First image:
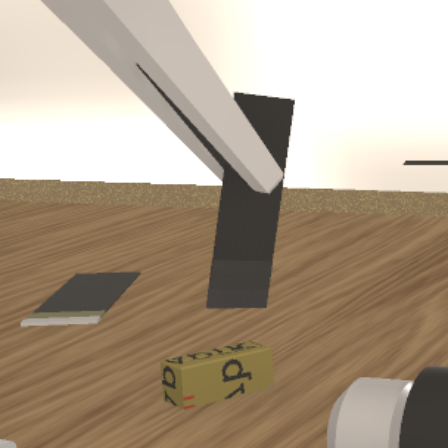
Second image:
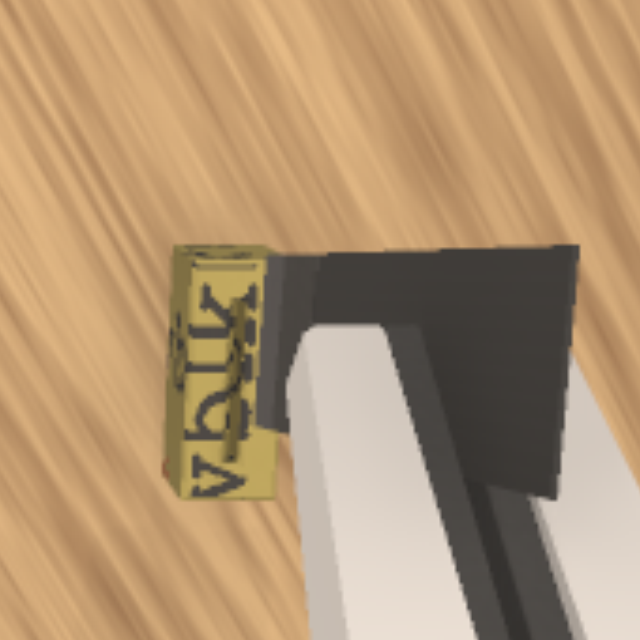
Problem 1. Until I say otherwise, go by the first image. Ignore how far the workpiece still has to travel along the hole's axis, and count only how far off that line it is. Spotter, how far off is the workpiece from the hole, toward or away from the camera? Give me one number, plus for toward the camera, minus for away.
-2.8 mm
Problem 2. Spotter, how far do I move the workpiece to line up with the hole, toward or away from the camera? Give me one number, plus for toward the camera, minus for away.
+2.8 mm
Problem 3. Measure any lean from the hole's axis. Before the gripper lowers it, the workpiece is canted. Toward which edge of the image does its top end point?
Right
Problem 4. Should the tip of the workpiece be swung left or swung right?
It should be swung right.
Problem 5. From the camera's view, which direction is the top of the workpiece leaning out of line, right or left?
Right
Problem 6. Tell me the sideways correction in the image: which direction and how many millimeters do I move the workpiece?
Left, 4.5 mm
